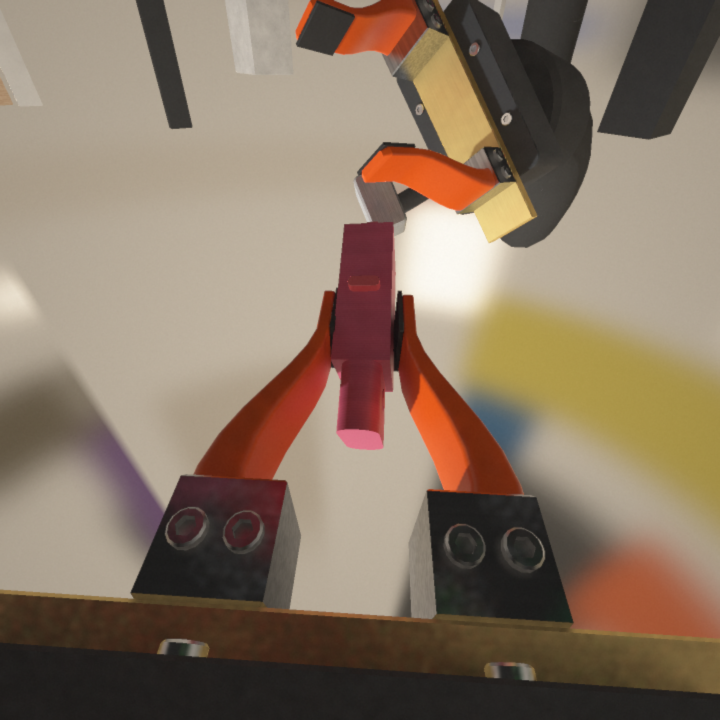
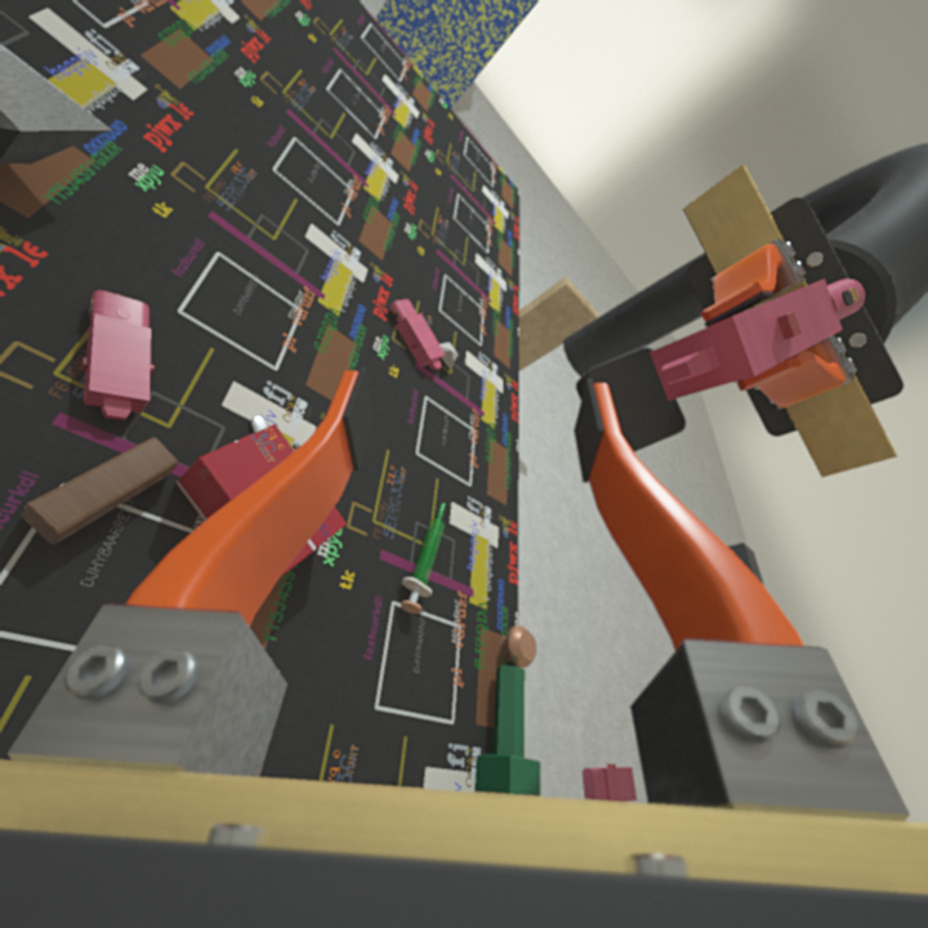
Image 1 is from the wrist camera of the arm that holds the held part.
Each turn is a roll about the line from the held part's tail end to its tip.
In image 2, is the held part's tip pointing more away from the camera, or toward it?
Toward
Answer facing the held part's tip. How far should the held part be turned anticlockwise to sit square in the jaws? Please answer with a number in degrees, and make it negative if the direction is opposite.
+6.9
